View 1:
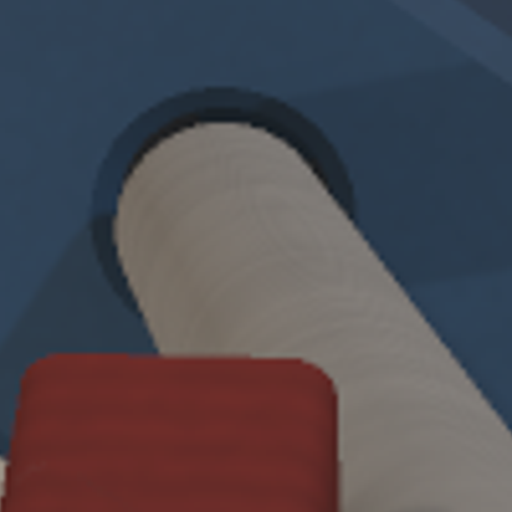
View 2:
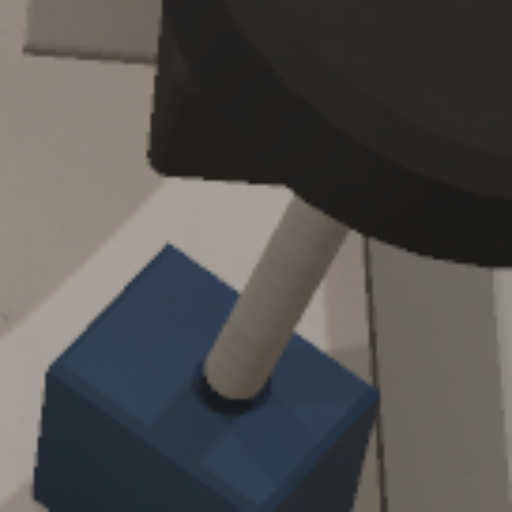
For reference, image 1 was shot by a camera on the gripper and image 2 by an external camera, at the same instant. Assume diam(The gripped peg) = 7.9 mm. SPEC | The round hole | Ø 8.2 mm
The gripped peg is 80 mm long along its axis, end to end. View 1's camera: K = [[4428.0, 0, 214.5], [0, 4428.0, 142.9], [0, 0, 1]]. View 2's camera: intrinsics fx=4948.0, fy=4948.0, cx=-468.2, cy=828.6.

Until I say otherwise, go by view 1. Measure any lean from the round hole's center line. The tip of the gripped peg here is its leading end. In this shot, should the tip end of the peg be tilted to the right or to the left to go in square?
It should be tilted to the right.

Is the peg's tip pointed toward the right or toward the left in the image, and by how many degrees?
Toward the left, 10°

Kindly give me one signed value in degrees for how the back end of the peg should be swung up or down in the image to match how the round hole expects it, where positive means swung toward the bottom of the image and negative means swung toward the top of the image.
+2°

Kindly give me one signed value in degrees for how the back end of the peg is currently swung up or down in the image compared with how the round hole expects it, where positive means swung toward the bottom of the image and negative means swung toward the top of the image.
-2°
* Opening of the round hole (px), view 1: [223, 218]
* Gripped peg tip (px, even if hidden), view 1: [219, 224]
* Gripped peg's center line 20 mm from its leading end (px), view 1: [280, 329]
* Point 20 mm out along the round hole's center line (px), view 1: [176, 339]
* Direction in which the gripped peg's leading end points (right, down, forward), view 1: [-0.10, -0.15, 0.98]
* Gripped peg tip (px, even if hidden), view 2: [233, 375]
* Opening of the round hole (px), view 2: [232, 383]
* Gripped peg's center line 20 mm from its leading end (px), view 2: [278, 293]
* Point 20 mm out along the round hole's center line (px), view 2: [247, 301]
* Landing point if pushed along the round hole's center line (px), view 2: [232, 382]
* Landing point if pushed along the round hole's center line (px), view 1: [223, 215]
